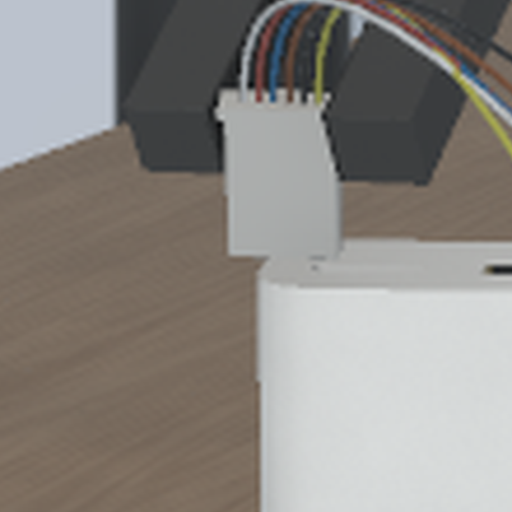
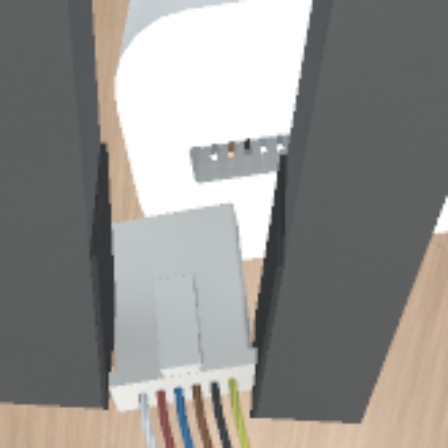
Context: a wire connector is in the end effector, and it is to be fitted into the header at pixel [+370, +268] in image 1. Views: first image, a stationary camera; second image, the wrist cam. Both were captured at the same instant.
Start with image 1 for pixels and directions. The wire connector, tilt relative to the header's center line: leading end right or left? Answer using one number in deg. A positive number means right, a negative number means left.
+1
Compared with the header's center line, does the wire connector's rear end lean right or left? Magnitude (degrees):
Left, 1°
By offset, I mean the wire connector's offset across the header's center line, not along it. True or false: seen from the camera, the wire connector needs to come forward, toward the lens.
False
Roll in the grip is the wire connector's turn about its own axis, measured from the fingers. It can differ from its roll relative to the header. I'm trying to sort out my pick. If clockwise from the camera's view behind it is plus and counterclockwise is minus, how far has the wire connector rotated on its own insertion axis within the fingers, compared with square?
-13°
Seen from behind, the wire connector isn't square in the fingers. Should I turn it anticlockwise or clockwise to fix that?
clockwise
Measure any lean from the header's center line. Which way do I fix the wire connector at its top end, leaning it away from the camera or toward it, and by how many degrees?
Away from the camera, 20°
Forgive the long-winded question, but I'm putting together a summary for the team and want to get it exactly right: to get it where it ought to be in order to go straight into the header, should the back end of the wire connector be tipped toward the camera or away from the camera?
Away
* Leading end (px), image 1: (285, 251)
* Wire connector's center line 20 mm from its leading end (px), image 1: (282, 126)
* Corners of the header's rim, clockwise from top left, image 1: (316, 263), (429, 265), (425, 272), (311, 271)
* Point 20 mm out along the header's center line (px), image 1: (368, 126)
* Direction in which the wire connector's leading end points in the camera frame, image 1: [0.14, 0.85, 0.51]
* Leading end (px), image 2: (174, 223)
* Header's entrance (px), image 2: (255, 156)
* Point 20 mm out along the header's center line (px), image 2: (256, 241)
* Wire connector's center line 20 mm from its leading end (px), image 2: (185, 358)
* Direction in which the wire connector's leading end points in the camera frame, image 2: [-0.09, -0.81, 0.59]
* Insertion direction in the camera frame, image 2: [0.00, -0.57, 0.82]
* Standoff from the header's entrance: 3.4 mm
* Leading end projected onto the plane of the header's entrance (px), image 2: (175, 209)
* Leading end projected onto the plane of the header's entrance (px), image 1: (286, 275)
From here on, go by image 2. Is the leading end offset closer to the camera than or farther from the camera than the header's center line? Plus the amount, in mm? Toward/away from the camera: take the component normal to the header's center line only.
Farther, 7.6 mm
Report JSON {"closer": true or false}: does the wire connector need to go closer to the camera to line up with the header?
{"closer": true}
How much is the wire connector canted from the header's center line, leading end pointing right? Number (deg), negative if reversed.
-6
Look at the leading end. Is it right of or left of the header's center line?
Left
